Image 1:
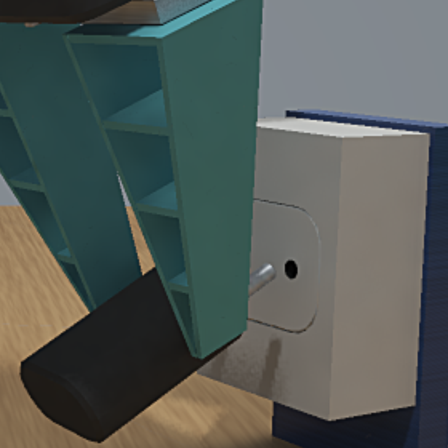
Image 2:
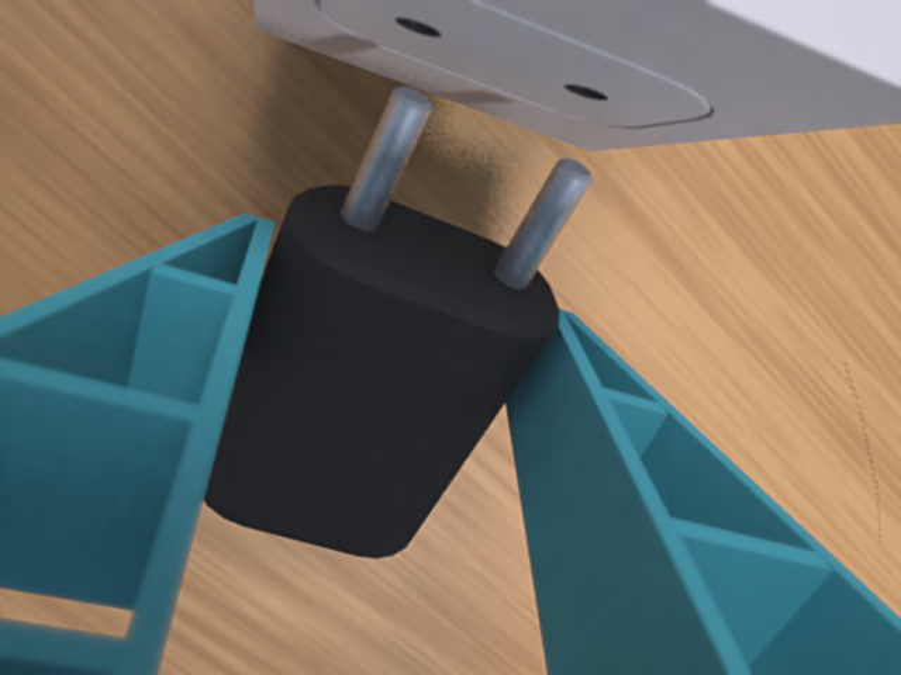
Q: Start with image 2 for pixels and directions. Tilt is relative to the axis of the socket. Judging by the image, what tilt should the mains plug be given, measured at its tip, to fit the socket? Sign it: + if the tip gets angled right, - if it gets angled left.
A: -10°

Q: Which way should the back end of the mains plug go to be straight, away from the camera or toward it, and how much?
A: Toward the camera, 28 degrees.

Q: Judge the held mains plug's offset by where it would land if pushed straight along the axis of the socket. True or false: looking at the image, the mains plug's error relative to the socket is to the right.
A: True

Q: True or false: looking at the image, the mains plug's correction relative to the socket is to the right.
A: False
